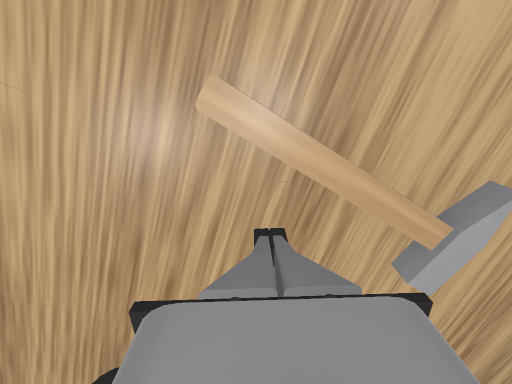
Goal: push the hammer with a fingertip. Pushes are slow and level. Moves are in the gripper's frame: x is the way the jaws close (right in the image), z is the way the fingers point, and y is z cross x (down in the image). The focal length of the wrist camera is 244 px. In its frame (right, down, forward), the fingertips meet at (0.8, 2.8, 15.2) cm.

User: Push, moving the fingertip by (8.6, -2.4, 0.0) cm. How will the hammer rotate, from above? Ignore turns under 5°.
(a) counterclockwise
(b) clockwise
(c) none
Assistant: b

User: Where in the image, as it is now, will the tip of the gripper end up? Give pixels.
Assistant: (413, 198)

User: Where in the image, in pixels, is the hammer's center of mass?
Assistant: (432, 237)
